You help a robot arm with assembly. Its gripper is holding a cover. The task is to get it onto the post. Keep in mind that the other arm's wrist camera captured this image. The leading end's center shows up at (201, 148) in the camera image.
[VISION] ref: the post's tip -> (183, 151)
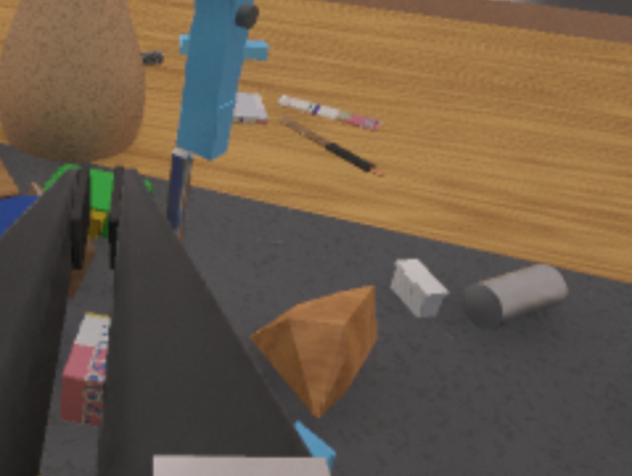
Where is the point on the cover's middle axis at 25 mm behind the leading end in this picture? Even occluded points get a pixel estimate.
(210, 89)
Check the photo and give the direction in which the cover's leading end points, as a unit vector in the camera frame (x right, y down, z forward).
[-0.09, 0.85, 0.52]
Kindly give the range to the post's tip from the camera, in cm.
27.4 cm
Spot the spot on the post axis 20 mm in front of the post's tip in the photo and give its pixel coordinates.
(189, 105)
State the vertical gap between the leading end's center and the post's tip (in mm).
4.1 mm
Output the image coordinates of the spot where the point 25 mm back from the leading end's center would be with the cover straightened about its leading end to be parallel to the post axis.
(210, 89)
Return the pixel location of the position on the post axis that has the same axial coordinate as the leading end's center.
(184, 142)
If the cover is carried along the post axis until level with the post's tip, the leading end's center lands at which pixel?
(200, 158)
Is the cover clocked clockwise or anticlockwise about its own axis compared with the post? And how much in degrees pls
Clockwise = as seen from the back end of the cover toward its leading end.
Can't tell exactly from this view: probably between 5 degrees clockwise and 23 degrees anticlockwise. A closer look or another angle would help.
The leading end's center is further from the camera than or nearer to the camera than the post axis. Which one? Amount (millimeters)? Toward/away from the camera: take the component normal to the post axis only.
Unclear from this view: probably between 9.0 mm nearer and 1.0 mm further. I'd look again from closer, or from another side.
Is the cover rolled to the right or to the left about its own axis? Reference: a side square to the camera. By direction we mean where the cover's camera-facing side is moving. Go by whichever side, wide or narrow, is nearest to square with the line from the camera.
left
